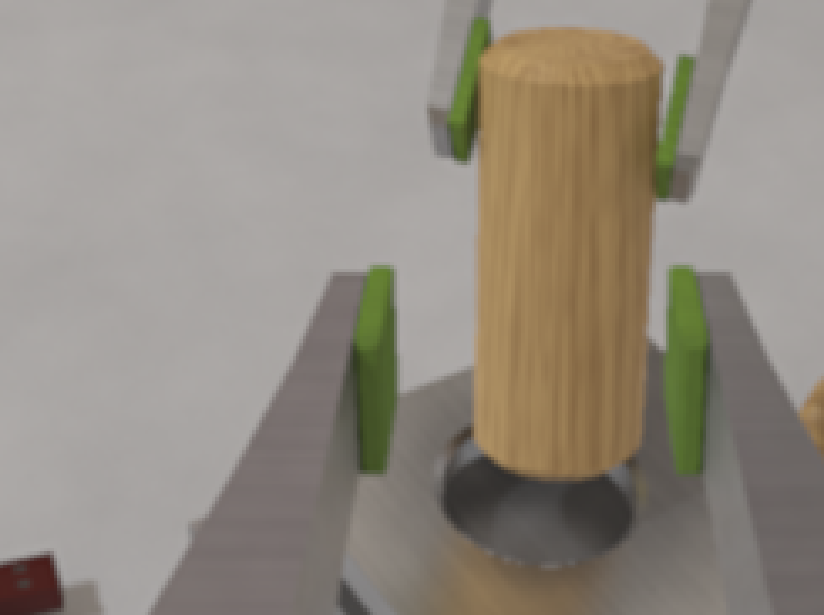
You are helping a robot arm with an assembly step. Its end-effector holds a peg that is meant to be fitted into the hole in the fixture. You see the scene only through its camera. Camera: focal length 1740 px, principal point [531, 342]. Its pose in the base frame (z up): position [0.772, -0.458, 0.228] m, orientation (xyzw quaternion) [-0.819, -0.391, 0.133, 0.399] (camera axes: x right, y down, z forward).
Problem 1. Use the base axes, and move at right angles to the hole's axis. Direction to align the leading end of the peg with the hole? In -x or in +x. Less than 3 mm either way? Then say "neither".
neither
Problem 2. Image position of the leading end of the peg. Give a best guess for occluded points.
[556, 447]
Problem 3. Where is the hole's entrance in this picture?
[540, 484]
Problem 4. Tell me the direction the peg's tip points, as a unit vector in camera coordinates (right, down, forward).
[-0.03, 0.92, 0.40]
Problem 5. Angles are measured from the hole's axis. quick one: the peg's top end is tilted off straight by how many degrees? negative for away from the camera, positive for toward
-16°
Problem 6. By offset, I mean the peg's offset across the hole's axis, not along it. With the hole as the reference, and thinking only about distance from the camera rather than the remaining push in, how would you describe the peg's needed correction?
Closer to the camera
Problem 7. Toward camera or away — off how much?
1 mm away from the camera.
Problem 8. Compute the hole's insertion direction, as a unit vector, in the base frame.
[0.00, 0.00, -1.00]
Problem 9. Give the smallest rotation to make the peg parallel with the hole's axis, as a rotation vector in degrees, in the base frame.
[9, 15, 0]
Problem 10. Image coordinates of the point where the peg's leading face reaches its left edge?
[488, 443]
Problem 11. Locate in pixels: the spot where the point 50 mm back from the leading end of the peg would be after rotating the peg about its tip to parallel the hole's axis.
[601, 134]
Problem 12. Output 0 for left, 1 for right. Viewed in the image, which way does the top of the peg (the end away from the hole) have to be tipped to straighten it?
1
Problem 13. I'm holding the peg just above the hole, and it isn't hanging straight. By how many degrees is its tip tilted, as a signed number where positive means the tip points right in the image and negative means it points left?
5°
